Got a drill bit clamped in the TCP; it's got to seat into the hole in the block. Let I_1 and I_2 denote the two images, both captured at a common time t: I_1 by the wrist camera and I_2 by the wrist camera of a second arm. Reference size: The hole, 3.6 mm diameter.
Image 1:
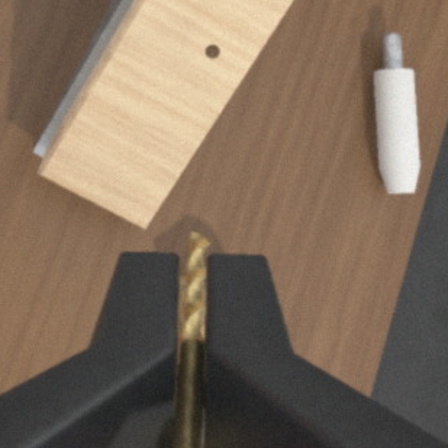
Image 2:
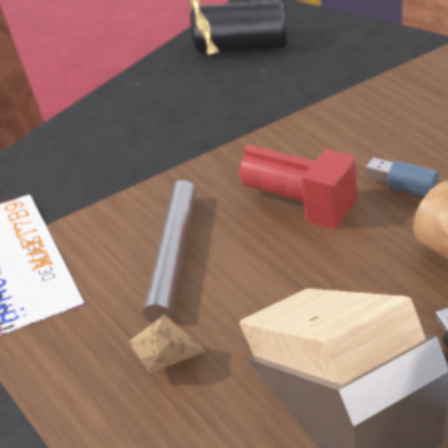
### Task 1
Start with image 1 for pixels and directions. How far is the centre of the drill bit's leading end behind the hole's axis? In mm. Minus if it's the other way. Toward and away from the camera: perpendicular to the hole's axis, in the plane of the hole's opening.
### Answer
-0.6
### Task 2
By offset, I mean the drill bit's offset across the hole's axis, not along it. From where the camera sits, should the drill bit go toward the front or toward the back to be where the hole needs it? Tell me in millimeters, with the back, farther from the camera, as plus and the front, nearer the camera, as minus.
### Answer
+0.6 mm
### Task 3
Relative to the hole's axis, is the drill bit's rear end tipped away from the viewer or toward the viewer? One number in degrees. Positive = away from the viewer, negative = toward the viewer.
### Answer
-1
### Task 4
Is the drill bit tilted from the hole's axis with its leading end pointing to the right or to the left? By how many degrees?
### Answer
1 deg right
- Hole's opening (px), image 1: [212, 51]
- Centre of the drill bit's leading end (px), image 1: [198, 238]
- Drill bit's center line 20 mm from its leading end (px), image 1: [194, 312]
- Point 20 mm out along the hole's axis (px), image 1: [213, 84]
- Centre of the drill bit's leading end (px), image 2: [213, 52]
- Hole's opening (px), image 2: [313, 318]
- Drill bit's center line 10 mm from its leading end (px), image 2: [200, 17]
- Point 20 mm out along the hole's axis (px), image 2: [290, 260]
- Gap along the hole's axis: 83.9 mm
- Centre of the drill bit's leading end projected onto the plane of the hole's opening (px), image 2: [319, 315]
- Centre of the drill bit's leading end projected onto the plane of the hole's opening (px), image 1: [201, 49]
